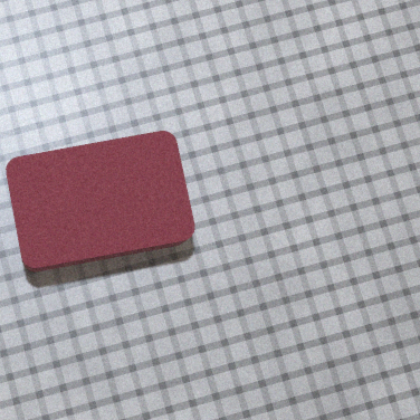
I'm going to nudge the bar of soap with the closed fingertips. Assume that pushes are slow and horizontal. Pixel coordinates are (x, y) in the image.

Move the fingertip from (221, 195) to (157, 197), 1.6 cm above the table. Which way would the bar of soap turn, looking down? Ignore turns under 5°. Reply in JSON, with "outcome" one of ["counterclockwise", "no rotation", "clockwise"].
{"outcome": "no rotation"}
